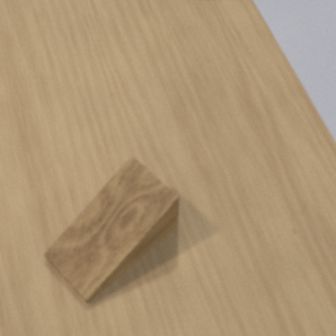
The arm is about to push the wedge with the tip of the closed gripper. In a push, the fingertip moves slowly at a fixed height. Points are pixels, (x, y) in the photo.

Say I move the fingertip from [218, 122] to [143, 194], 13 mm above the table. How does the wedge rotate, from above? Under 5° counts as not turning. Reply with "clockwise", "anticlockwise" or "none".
none
